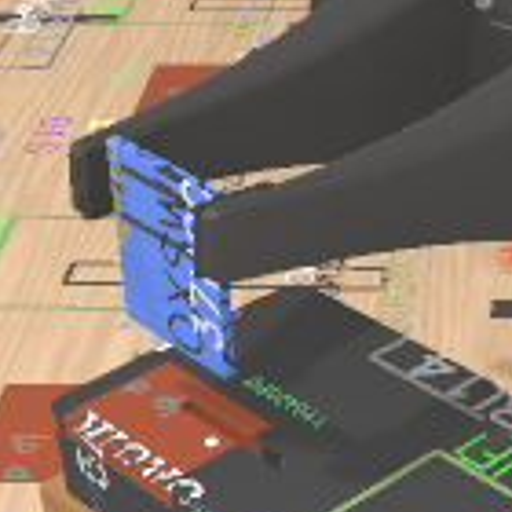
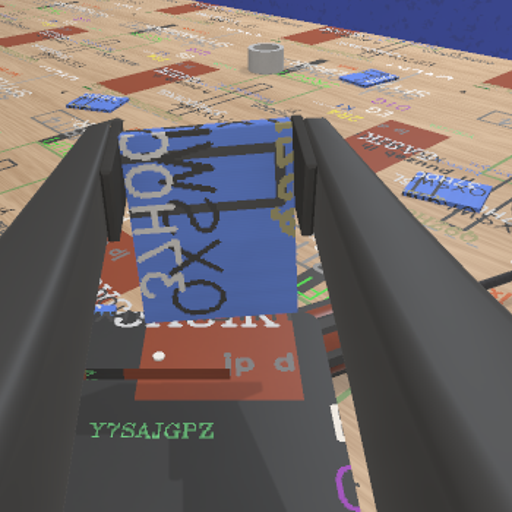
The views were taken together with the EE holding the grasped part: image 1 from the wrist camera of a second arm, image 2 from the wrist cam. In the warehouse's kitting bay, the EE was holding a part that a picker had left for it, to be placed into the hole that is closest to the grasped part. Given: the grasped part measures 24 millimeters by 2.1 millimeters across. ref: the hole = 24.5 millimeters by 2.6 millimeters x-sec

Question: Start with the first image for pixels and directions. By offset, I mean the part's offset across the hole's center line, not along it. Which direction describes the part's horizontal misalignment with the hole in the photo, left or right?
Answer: Left
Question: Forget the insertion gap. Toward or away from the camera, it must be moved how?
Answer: Toward the camera
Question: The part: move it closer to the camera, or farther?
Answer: Closer
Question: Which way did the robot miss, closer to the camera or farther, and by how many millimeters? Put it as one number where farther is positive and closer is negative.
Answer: +8.8 mm
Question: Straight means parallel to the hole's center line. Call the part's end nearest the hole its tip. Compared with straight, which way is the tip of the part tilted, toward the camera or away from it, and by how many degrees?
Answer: Away from the camera, 3°
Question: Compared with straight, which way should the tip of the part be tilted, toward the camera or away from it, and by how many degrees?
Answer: Toward the camera, 3°
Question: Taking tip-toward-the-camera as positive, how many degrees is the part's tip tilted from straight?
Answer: -3 degrees
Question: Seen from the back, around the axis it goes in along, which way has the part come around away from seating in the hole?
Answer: Counterclockwise
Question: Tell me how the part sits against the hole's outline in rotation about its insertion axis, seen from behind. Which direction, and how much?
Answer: Counterclockwise, 2 degrees
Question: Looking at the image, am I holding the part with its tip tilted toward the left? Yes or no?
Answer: Yes
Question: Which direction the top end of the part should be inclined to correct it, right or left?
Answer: It should be inclined to the left.
